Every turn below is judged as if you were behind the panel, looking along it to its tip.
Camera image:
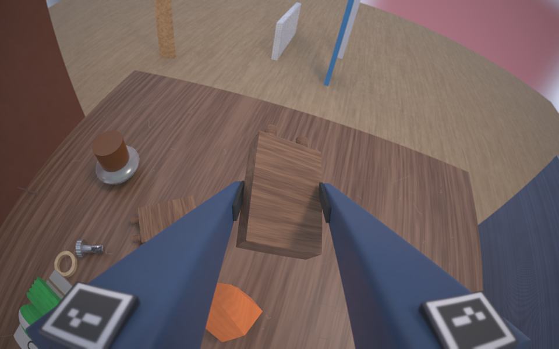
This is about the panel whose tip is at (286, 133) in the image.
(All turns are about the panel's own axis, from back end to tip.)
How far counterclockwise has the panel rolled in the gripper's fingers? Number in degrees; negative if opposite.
-26

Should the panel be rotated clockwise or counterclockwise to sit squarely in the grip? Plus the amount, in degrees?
Counterclockwise, 26°
